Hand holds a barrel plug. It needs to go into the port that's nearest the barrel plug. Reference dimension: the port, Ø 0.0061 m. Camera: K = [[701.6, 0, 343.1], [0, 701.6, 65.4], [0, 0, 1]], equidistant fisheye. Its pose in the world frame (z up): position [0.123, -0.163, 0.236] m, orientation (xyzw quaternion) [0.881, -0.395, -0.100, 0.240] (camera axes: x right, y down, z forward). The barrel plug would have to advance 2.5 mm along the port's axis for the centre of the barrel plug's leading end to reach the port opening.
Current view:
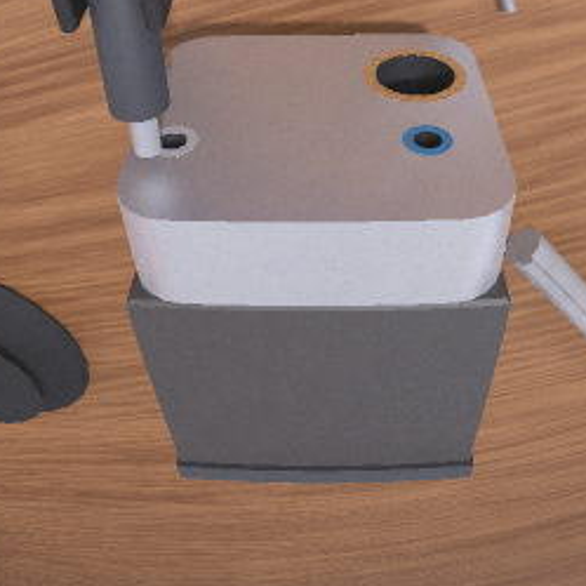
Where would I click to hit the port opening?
(172, 141)
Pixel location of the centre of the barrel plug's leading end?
(148, 152)
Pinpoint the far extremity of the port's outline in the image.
(171, 132)
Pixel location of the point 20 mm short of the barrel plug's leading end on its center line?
(132, 62)
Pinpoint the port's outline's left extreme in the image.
(158, 143)
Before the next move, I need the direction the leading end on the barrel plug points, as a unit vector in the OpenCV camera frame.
[0.00, 0.86, 0.51]
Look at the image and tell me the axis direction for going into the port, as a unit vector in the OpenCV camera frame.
[0.00, 0.86, 0.50]
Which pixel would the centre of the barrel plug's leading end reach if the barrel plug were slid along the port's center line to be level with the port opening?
(150, 162)
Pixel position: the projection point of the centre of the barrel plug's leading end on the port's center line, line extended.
(171, 131)
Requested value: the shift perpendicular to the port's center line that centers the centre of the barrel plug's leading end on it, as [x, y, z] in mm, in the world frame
[2.1, -2.3, -7.0]
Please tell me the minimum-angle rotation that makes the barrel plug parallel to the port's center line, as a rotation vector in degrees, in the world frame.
[0, 0, 0]
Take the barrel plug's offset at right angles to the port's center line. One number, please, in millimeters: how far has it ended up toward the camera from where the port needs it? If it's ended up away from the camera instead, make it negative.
+5.7 mm
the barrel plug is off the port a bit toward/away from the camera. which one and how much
toward, 5.7 mm
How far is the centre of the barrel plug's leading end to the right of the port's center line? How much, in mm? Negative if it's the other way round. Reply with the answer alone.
-5.1
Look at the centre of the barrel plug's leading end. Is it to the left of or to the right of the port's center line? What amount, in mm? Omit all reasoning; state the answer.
Left, 5.1 mm
